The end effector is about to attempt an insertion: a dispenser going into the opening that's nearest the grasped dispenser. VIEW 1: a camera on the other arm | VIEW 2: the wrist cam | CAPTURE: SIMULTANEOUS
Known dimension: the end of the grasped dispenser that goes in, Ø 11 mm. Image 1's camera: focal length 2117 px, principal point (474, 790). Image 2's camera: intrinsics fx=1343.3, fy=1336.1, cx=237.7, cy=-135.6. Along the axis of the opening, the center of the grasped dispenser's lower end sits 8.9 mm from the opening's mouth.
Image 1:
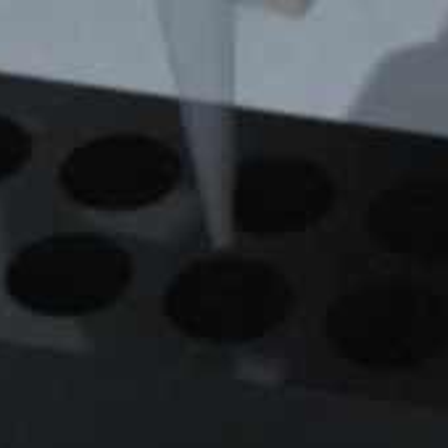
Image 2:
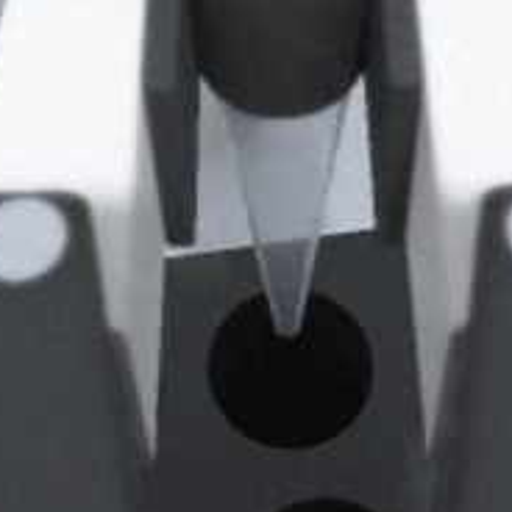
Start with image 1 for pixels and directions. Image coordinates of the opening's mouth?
(228, 299)
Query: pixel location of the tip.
(222, 243)
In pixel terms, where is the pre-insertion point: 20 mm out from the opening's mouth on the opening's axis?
(213, 168)
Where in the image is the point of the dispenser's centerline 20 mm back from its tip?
(207, 105)
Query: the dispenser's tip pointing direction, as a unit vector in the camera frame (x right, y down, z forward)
[-0.01, 0.59, 0.81]
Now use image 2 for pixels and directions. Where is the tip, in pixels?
(287, 325)
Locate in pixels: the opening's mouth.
(290, 365)
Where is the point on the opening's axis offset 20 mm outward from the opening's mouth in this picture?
(288, 271)
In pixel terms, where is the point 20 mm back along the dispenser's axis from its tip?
(285, 222)
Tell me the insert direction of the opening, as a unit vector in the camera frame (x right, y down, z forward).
[0.04, 0.69, 0.72]
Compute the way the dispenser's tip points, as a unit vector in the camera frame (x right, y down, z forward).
[0.04, 0.69, 0.72]
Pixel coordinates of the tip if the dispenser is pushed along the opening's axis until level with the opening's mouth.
(288, 364)
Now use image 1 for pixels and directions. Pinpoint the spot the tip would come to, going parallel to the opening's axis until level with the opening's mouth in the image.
(229, 299)
